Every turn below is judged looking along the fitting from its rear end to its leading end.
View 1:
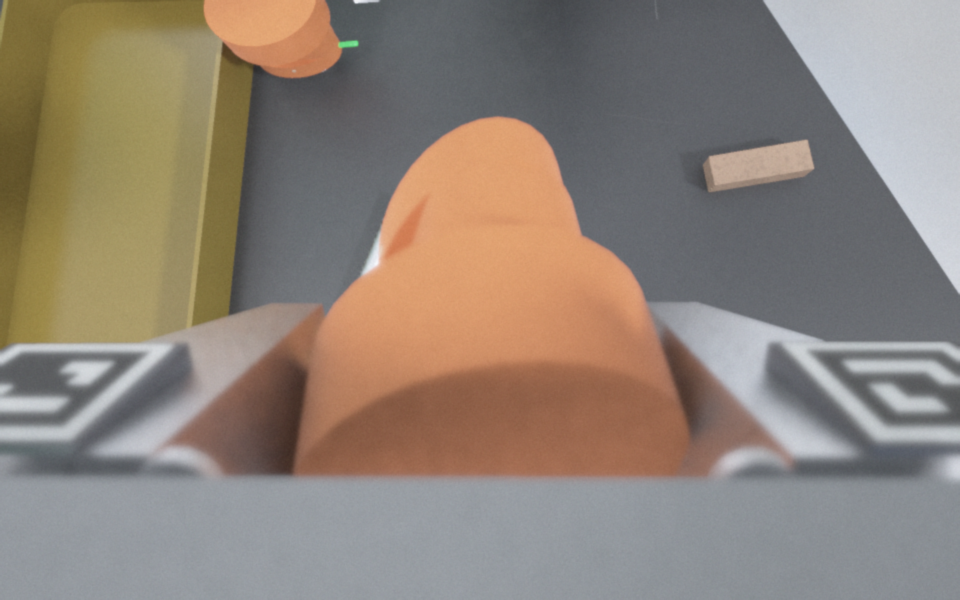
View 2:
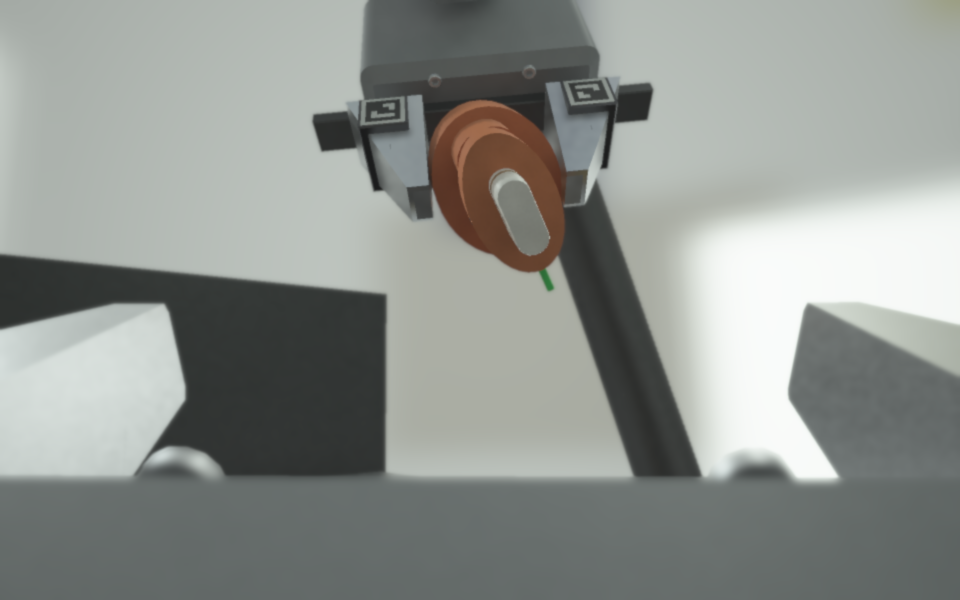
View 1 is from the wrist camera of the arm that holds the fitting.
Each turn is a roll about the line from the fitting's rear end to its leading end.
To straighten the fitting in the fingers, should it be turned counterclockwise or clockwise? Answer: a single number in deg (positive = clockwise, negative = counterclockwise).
-20
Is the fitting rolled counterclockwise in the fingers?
no
